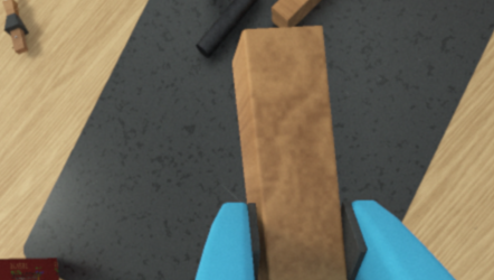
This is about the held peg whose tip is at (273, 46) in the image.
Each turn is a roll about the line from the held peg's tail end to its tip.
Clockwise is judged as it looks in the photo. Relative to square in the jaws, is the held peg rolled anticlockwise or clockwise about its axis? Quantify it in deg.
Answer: clockwise, 7.3 degrees
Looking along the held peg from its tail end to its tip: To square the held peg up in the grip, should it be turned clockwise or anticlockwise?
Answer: anticlockwise
